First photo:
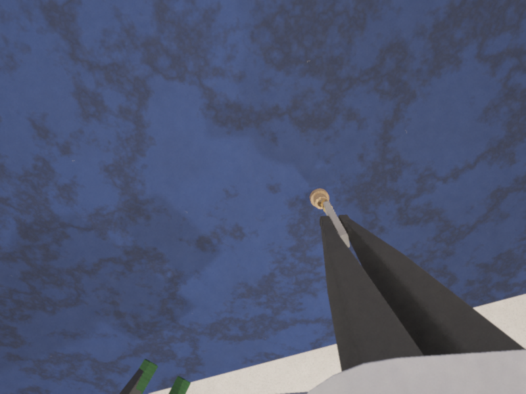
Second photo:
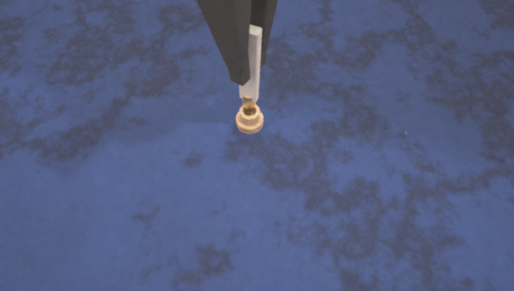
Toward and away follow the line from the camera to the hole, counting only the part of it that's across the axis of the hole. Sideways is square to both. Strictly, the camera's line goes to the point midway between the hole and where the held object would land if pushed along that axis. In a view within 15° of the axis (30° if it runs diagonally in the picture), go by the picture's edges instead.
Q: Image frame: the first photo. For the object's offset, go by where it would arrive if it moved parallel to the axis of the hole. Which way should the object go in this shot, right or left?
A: It should go left.
